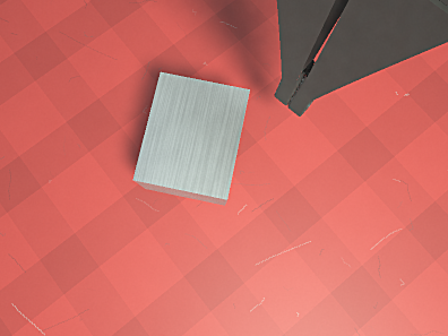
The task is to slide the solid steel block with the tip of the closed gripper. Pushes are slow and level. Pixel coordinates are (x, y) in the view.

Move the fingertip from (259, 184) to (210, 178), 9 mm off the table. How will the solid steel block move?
It slides, and turns clockwise by about 25° (seen from above).
